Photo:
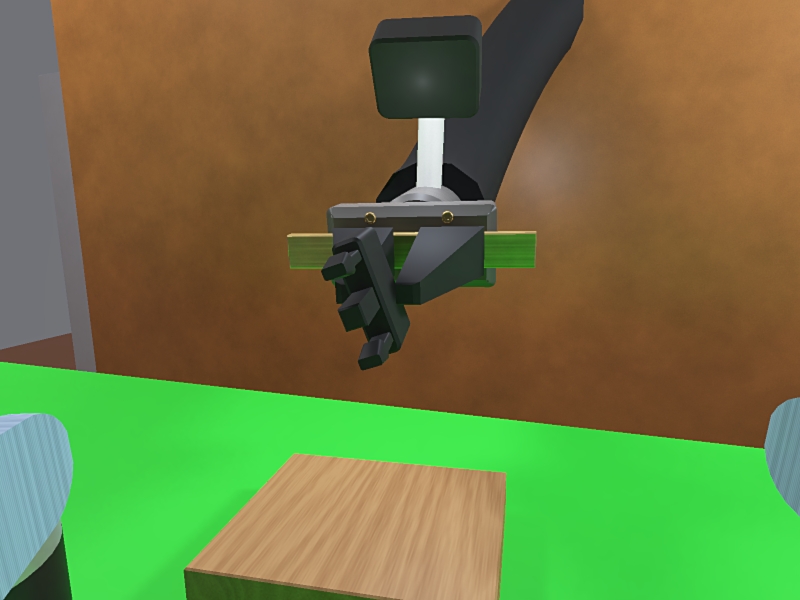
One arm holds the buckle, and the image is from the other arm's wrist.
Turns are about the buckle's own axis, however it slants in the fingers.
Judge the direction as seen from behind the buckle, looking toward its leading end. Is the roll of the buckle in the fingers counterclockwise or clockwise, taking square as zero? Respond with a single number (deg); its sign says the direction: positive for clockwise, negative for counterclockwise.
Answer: 18
